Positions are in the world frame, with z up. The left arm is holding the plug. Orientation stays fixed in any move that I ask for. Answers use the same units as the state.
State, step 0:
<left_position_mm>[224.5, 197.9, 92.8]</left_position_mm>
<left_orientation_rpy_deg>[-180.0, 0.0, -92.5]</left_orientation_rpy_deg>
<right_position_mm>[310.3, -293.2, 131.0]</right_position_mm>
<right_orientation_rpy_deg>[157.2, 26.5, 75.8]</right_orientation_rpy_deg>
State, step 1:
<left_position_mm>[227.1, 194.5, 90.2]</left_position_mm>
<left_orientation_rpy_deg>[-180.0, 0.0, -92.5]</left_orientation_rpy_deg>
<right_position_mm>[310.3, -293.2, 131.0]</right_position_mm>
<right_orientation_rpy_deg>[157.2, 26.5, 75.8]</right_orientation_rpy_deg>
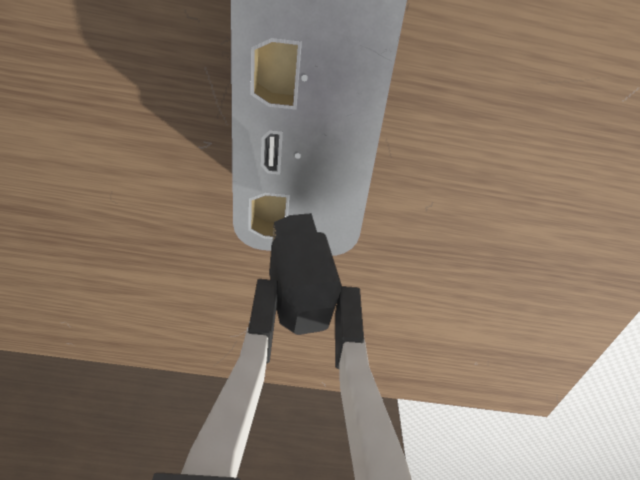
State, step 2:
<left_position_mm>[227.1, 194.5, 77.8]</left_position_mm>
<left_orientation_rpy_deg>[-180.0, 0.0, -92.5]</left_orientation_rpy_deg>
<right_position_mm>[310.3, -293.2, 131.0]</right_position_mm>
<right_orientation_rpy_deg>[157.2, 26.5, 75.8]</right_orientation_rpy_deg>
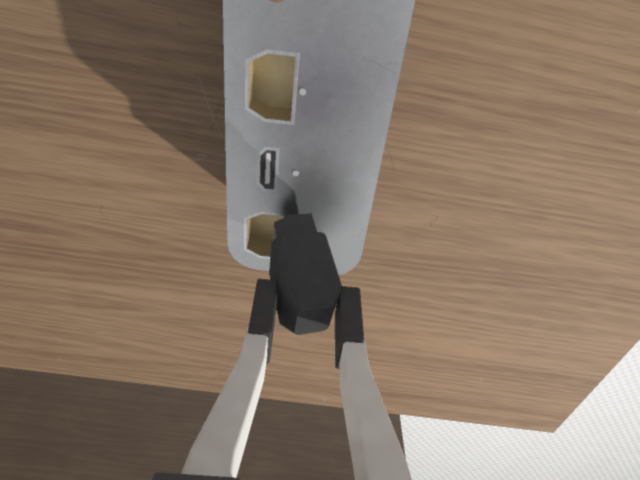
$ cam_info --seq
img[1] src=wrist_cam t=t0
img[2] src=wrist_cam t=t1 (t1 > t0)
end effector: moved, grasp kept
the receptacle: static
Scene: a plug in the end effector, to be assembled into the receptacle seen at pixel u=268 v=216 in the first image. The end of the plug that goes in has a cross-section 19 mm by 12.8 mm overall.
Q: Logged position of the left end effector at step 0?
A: [224.5, 197.9, 92.8]
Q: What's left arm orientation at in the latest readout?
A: [-180.0, 0.0, -92.5]
